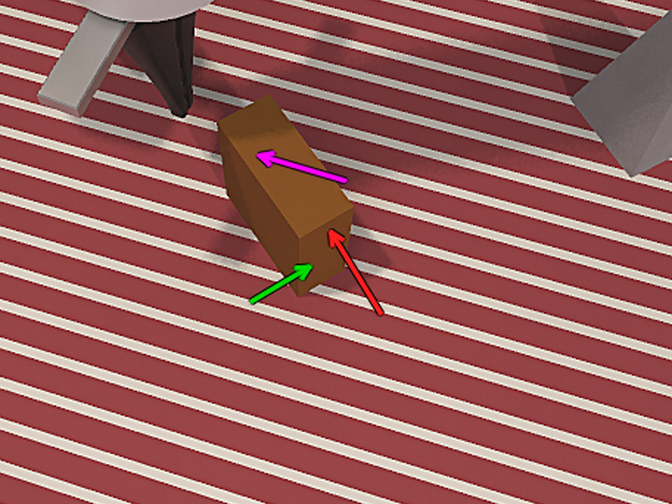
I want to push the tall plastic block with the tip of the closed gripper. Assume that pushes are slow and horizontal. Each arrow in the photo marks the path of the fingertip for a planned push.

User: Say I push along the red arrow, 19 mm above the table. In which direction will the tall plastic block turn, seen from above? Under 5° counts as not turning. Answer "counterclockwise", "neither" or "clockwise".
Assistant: counterclockwise
